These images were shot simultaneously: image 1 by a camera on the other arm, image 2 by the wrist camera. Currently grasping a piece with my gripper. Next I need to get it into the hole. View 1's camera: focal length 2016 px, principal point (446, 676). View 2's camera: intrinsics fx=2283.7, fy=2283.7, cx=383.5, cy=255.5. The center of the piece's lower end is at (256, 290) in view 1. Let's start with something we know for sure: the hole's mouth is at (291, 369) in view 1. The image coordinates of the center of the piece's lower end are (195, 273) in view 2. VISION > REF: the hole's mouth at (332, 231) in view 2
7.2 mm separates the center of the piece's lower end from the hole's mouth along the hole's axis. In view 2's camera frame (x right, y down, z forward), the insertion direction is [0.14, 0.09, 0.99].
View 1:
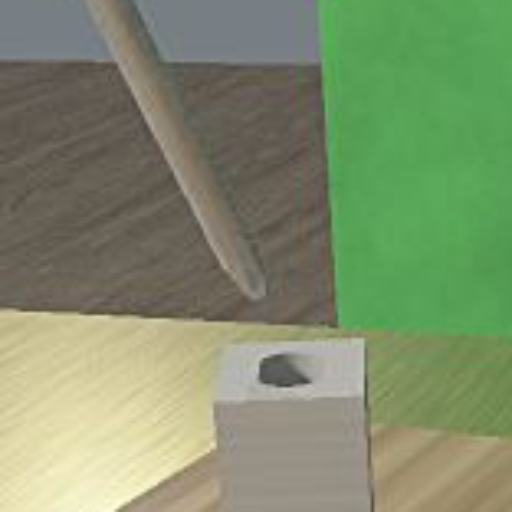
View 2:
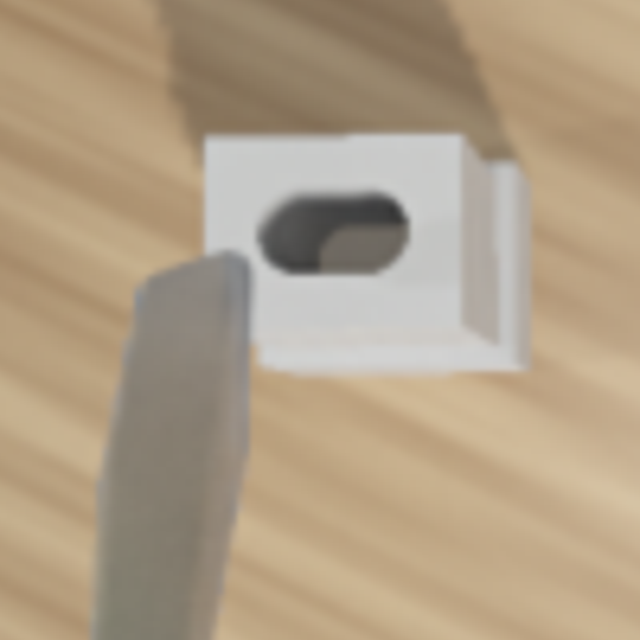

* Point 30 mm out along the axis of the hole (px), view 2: (272, 195)

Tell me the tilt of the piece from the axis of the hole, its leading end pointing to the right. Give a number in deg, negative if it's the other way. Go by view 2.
-10
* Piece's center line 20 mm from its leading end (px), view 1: (187, 154)
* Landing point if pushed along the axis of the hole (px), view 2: (212, 280)
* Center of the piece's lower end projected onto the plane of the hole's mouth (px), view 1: (260, 344)

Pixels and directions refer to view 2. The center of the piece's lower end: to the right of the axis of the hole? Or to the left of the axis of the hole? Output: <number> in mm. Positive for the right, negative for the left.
-12

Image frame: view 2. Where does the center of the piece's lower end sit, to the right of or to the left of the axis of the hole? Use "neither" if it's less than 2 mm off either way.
Left

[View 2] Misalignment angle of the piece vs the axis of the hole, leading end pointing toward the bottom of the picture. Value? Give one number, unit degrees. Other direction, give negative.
-20

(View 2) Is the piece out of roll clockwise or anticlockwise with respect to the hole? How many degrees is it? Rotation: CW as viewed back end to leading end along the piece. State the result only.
17° anticlockwise

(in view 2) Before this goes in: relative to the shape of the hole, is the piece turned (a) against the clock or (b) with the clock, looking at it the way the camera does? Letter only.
a

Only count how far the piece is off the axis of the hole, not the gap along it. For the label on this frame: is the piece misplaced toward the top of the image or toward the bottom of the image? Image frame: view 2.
Bottom

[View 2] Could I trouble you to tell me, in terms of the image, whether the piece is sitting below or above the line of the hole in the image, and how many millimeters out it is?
Below, 4 mm
